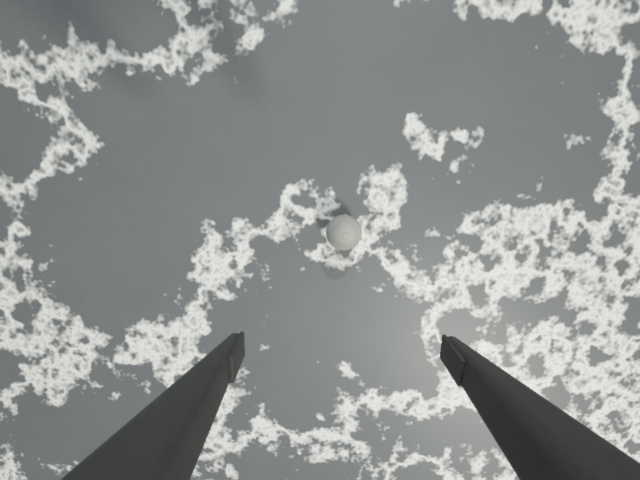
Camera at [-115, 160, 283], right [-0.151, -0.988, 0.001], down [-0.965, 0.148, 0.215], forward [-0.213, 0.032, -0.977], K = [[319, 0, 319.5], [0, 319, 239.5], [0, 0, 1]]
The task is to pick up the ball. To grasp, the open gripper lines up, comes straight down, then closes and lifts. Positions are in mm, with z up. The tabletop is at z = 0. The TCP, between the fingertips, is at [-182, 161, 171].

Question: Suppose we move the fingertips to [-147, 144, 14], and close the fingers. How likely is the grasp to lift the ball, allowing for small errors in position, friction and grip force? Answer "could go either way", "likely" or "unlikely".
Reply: unlikely

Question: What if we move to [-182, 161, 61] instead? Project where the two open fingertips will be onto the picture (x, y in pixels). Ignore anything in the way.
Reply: [279, 262] and [384, 264]

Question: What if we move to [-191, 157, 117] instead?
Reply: [277, 305] and [412, 307]

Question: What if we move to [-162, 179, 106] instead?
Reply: [233, 256] and [365, 258]

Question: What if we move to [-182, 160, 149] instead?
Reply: [258, 317] and [425, 319]
